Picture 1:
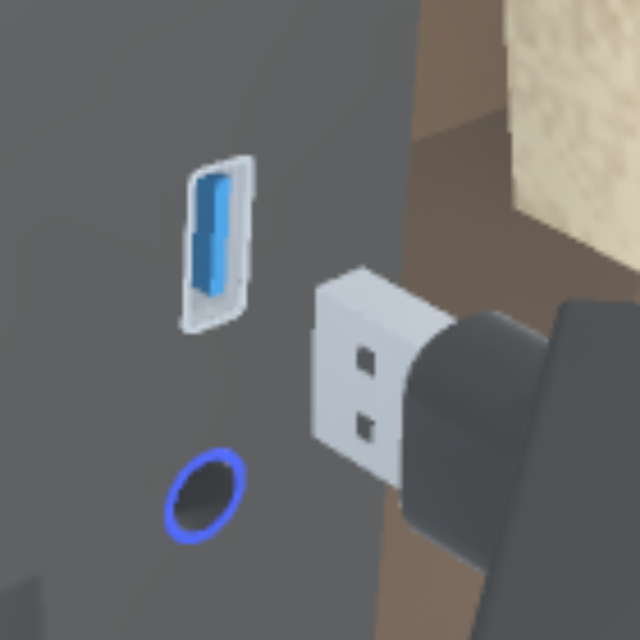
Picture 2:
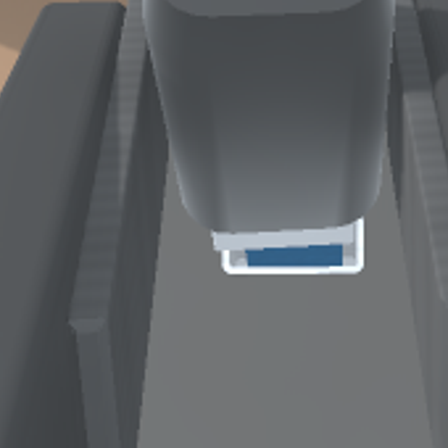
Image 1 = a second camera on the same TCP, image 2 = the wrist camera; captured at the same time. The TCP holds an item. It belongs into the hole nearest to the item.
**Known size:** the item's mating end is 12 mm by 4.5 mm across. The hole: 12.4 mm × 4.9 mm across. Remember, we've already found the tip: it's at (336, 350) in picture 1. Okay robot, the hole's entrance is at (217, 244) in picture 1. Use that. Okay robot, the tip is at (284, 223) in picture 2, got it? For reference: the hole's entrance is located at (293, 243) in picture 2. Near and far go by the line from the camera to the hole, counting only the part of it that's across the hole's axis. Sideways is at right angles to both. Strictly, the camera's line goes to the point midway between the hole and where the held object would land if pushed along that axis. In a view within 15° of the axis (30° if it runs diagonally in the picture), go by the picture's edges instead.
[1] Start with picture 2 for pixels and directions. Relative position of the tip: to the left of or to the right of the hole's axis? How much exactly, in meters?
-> Left, 0.0008 m

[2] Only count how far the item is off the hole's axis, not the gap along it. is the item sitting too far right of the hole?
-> no

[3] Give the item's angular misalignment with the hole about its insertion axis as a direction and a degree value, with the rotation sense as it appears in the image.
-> anticlockwise 3 deg

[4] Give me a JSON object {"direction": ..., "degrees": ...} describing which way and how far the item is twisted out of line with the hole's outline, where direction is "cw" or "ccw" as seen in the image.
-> {"direction": "ccw", "degrees": 3}

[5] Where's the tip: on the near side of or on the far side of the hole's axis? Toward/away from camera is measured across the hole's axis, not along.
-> Near side
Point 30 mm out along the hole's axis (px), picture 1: (493, 403)
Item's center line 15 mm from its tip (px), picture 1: (483, 437)
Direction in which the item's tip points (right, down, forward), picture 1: [-0.74, -0.27, 0.61]
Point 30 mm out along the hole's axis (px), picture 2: (288, 127)
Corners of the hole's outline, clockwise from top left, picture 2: (230, 220), (357, 219), (357, 266), (229, 268)
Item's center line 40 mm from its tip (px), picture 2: (271, 26)
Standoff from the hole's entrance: 0.0185 m
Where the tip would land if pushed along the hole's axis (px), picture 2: (288, 286)
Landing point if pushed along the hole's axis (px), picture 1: (171, 254)

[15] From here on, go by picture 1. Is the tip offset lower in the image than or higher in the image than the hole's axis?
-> Lower

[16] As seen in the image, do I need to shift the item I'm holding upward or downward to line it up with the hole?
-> upward
